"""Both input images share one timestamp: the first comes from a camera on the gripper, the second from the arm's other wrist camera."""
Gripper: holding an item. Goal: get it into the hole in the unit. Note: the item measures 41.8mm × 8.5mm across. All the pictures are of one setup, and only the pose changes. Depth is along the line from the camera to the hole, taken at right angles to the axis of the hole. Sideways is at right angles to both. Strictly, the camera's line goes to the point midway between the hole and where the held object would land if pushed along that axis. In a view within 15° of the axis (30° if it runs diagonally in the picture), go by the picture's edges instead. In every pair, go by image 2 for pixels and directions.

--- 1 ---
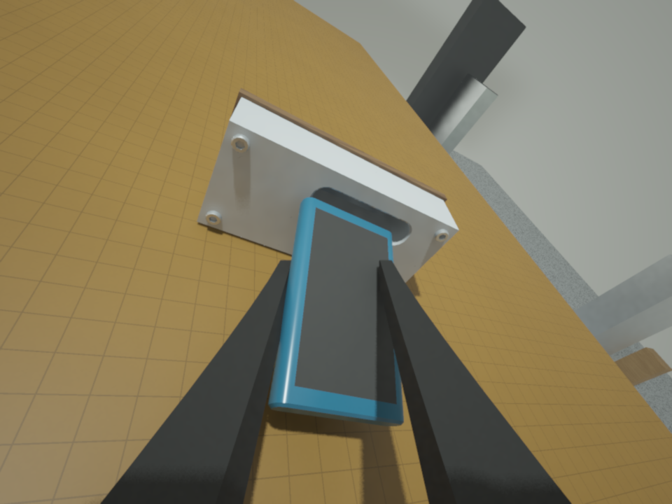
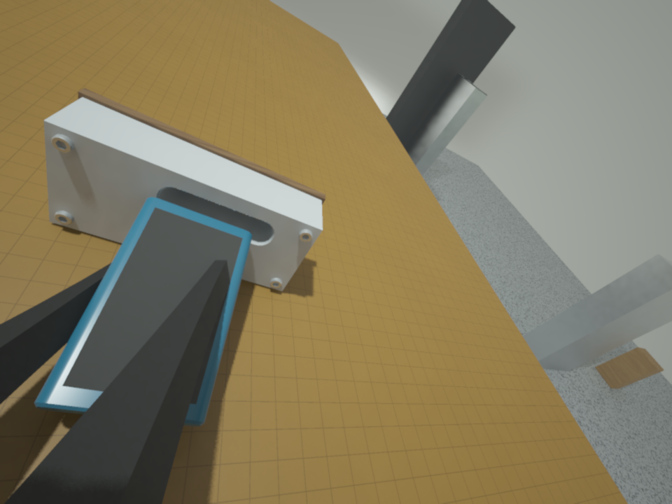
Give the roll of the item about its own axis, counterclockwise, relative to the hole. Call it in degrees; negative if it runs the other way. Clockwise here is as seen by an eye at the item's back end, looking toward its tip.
-1

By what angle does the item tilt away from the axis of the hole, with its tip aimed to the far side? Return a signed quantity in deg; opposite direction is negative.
-13

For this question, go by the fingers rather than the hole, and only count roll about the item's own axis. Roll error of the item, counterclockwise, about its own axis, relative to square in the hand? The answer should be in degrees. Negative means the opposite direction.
-30
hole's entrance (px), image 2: (218, 218)
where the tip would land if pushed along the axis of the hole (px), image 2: (203, 218)
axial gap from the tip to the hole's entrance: 1.2 mm

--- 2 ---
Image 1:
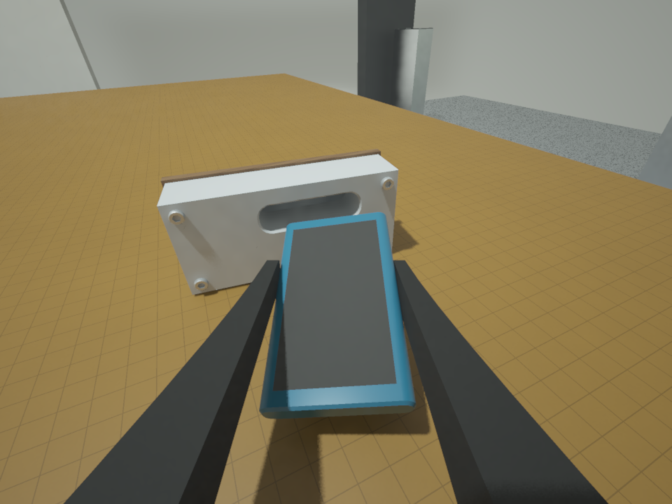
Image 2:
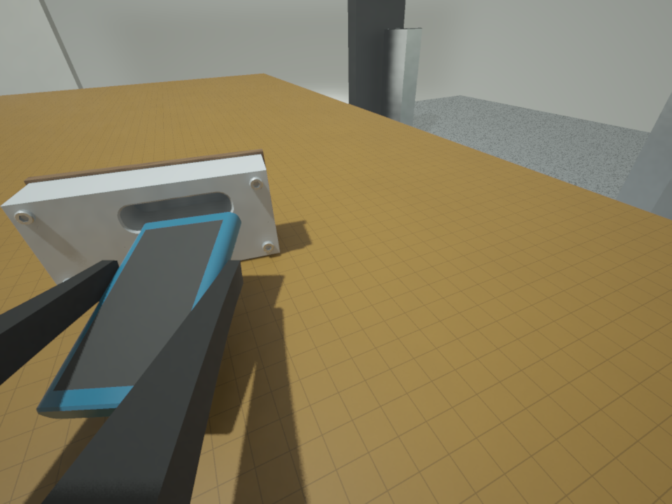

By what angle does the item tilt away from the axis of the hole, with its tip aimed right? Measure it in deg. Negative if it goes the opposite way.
10

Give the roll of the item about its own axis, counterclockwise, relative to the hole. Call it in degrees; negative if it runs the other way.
10

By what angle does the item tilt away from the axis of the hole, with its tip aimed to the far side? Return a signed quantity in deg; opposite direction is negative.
-19

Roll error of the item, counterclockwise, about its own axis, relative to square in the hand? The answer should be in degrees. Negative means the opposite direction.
10

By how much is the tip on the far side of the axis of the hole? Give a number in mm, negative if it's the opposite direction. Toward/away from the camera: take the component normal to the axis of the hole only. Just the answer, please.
-3.2
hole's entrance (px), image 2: (178, 212)
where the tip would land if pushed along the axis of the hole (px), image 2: (194, 209)
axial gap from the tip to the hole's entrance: 13.9 mm

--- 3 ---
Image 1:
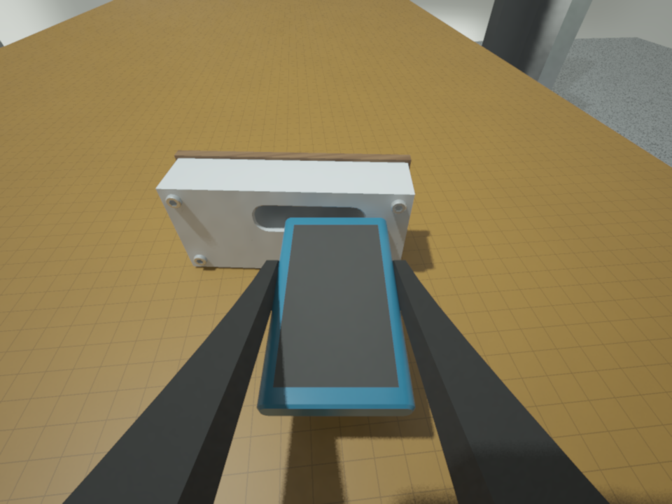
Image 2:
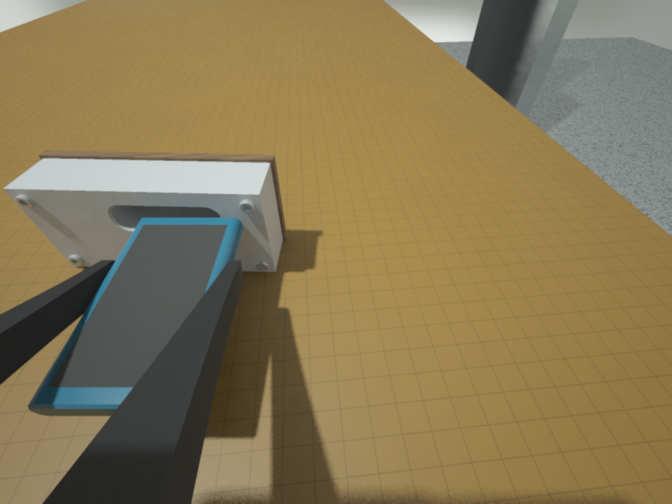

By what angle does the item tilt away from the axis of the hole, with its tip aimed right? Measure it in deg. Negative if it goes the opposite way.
-3

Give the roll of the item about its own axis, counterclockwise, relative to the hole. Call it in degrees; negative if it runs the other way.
0

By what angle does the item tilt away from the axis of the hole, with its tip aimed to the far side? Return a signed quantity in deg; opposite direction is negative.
0

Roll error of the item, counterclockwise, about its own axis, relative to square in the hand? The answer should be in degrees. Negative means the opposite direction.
0
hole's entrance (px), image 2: (166, 219)
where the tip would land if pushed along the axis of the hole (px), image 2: (193, 222)
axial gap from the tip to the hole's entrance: 1.0 mm
